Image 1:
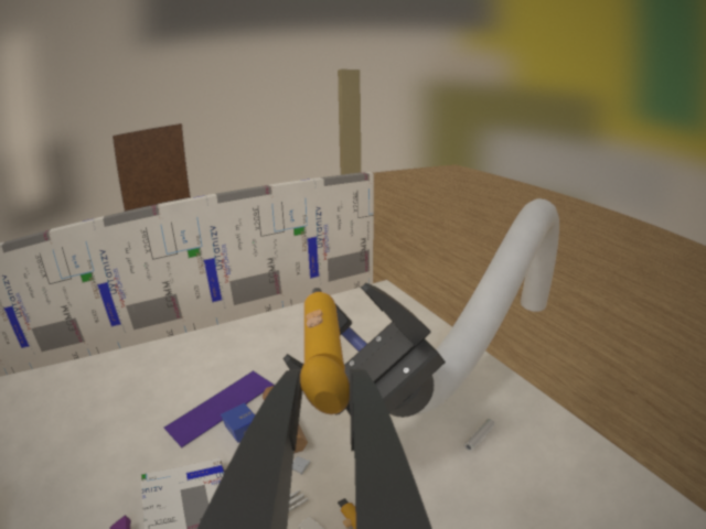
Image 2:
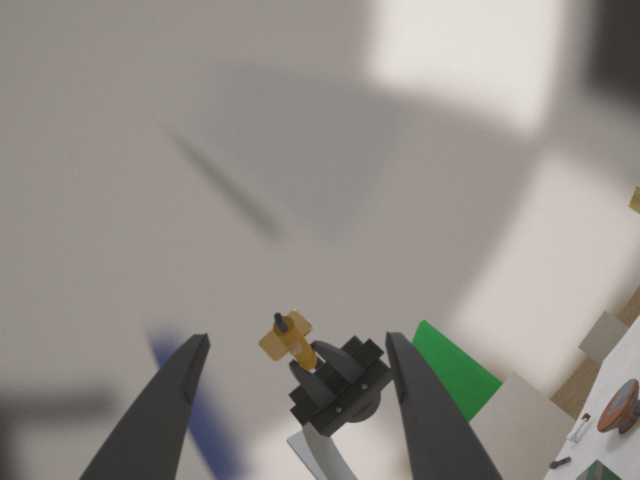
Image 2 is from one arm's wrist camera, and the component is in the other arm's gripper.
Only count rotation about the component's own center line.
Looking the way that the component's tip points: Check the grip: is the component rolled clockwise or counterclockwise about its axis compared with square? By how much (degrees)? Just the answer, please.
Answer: counterclockwise, 20°
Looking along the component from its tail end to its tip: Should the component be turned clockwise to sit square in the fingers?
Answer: yes
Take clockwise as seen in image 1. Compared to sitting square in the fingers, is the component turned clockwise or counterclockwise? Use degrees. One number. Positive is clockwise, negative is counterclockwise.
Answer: -20
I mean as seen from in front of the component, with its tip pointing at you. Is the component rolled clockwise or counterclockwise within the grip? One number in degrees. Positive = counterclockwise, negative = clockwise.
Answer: -20
